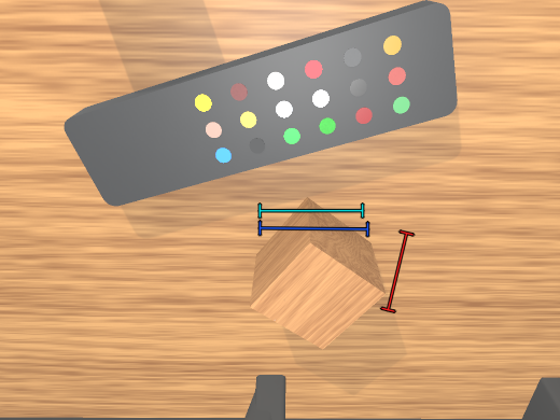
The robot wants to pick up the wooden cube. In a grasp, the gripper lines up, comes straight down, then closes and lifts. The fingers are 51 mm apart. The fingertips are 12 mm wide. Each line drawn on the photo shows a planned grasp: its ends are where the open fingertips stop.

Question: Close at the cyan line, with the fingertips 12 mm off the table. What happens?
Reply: It slips out as the fingers close.
